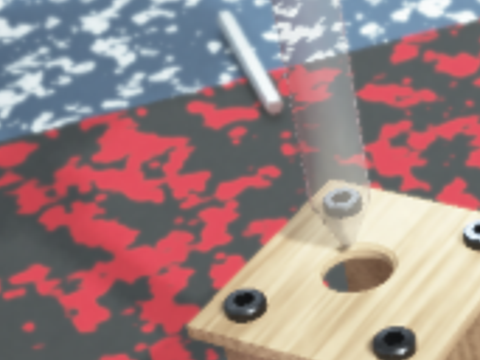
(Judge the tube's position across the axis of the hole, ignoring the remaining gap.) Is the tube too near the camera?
No
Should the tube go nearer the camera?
Yes
